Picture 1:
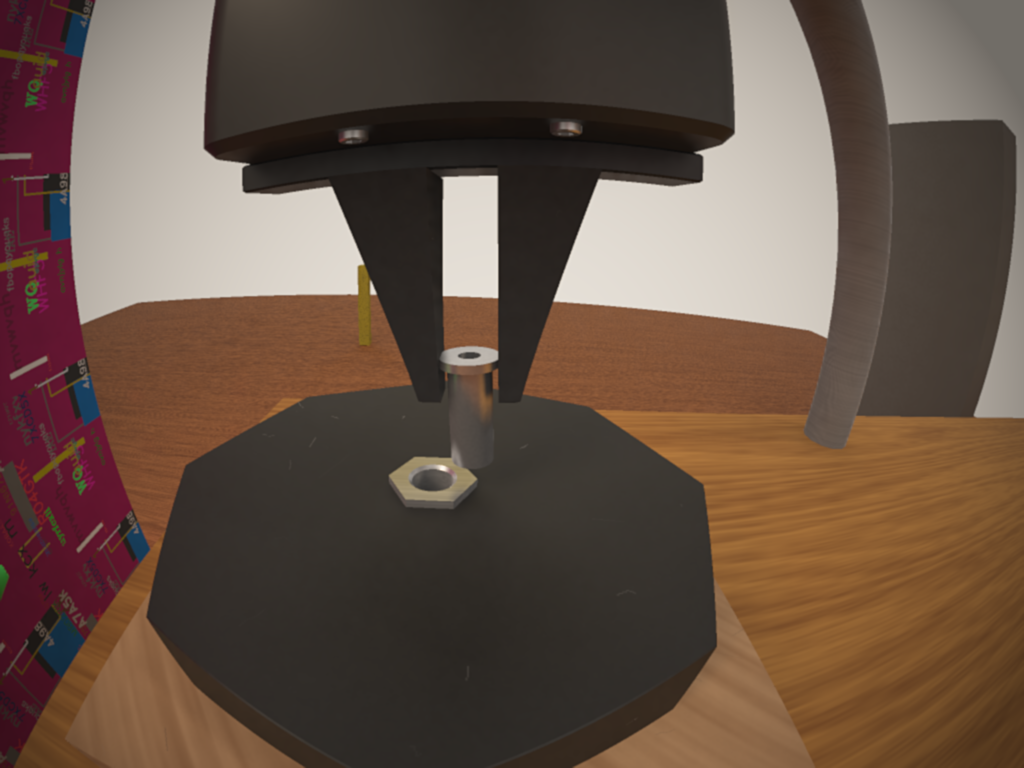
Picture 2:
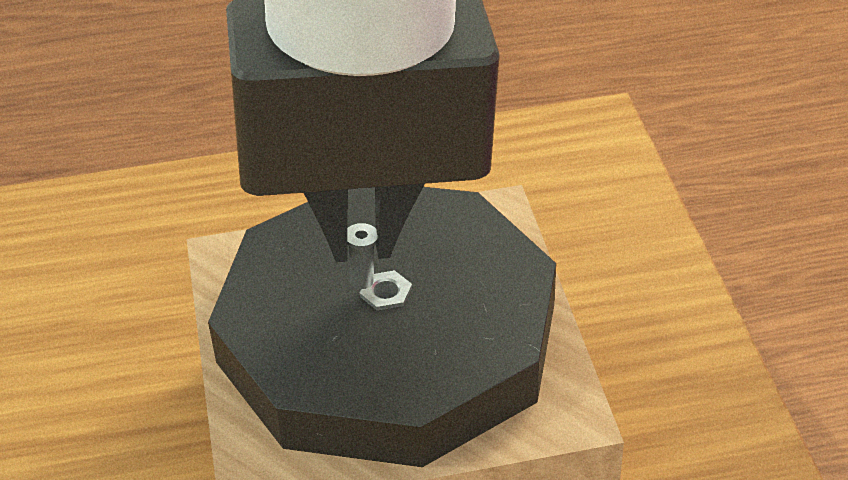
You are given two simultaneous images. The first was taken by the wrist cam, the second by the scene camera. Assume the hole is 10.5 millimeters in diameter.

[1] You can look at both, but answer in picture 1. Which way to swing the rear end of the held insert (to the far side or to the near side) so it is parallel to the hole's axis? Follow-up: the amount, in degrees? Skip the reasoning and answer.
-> 0°
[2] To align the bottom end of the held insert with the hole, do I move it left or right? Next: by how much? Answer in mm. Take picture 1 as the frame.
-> 9.7 mm left
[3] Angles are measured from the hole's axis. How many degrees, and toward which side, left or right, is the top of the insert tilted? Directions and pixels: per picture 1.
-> 4 degrees, left
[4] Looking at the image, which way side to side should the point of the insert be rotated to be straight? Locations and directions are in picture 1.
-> Left
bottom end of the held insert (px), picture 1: [472, 457]
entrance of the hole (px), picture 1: [432, 477]
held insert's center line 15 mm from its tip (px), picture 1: [470, 400]
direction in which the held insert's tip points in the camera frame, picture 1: [0.00, 0.92, 0.38]
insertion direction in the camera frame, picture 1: [-0.06, 0.92, 0.38]
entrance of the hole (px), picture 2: [385, 288]
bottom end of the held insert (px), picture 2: [361, 280]
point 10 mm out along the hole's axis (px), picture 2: [384, 271]
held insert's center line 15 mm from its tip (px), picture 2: [361, 254]
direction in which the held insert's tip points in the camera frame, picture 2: [-0.03, 0.74, 0.67]
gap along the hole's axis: 6.3 mm
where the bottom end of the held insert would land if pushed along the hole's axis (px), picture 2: [362, 291]
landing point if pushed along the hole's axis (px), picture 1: [471, 479]
